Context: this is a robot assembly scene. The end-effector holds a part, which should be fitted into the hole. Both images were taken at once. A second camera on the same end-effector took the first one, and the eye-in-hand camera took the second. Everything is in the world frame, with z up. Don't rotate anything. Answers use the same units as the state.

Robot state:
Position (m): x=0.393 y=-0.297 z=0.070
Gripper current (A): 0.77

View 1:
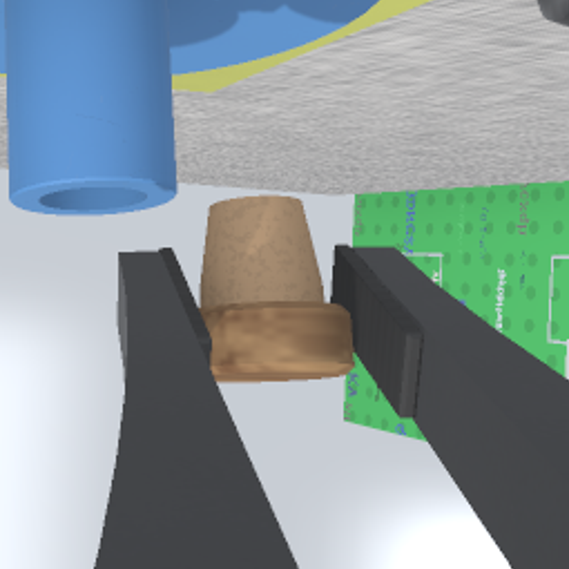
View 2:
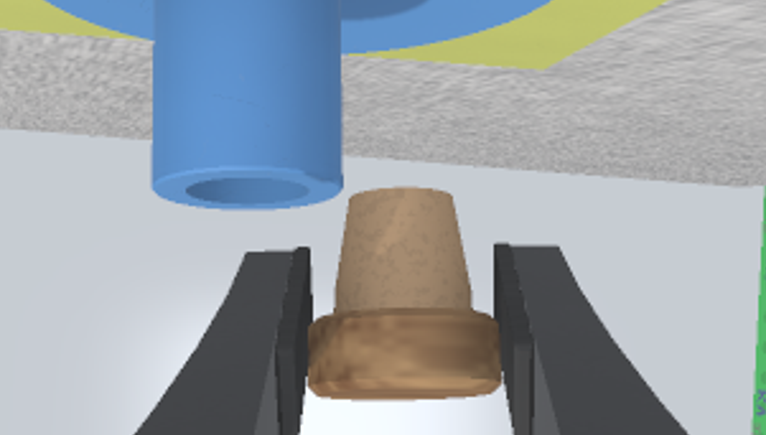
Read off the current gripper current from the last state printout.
0.77 A
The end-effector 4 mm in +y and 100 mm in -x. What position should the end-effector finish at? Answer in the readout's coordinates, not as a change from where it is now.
x=0.293 y=-0.293 z=0.070
